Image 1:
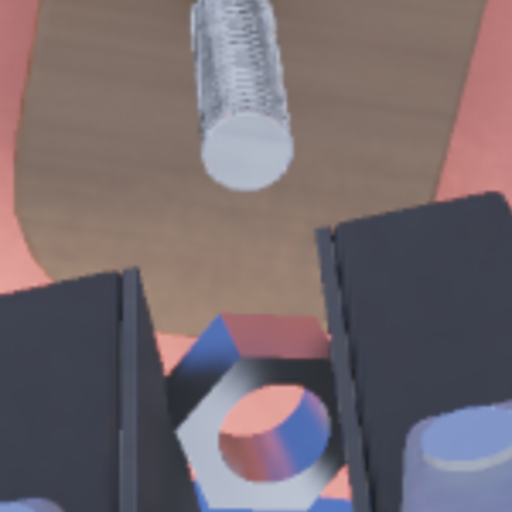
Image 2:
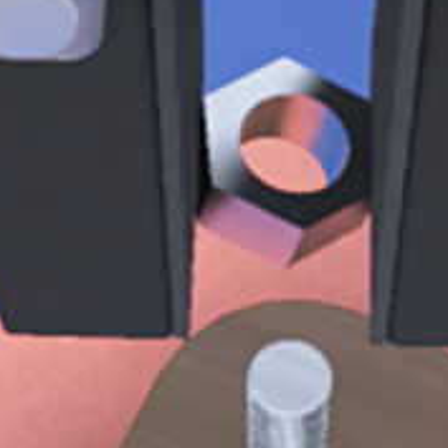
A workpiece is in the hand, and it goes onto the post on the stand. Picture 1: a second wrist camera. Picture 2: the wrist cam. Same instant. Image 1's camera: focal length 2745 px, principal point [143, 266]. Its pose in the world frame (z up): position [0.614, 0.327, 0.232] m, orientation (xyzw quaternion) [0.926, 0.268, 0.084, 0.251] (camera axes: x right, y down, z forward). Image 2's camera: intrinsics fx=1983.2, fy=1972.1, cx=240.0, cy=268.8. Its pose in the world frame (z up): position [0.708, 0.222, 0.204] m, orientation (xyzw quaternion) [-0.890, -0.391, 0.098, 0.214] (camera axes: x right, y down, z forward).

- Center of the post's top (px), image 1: [247, 152]
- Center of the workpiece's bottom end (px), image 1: [250, 387]
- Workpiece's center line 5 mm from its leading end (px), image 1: [273, 433]
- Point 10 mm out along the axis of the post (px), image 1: [256, 230]
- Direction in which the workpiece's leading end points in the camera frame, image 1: [-0.22, -0.47, 0.86]
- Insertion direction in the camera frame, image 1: [-0.02, -0.51, 0.86]
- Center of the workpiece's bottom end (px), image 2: [274, 185]
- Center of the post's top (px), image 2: [290, 376]
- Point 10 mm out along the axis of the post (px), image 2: [292, 314]
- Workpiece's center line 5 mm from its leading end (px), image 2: [293, 143]
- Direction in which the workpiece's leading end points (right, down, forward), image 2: [-0.19, 0.43, 0.88]
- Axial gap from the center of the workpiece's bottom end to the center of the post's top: 27 mm
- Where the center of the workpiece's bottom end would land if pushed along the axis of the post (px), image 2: [272, 376]
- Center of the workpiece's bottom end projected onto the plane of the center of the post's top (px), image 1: [228, 157]
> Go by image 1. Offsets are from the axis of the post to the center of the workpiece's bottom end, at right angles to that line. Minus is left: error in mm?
-1 mm
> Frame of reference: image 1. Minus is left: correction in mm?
1 mm
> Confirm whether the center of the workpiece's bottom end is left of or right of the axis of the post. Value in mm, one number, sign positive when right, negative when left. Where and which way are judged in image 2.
-1
